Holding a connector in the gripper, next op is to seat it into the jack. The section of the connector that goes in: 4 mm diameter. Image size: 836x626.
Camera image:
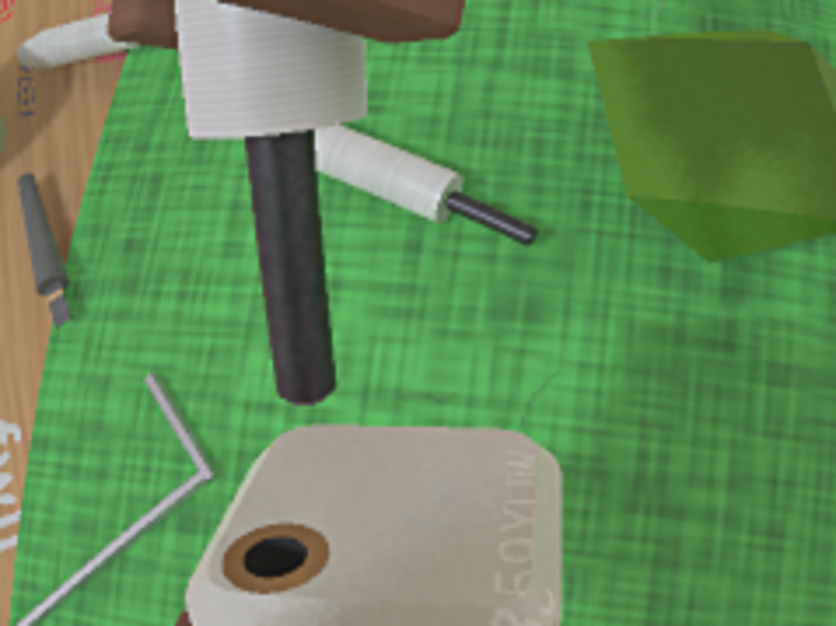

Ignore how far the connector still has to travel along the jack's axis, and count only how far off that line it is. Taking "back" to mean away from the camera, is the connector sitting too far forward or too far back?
too far back
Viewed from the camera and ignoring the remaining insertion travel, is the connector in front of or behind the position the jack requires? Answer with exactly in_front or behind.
behind
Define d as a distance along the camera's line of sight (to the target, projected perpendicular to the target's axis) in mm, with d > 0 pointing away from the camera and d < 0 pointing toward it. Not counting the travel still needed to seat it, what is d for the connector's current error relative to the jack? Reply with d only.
3.6
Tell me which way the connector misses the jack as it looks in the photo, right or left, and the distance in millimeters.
Right, 4.0 millimeters
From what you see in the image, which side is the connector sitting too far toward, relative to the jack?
The right
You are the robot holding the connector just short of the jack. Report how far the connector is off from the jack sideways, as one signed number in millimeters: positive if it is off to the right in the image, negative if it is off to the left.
+4.0 mm
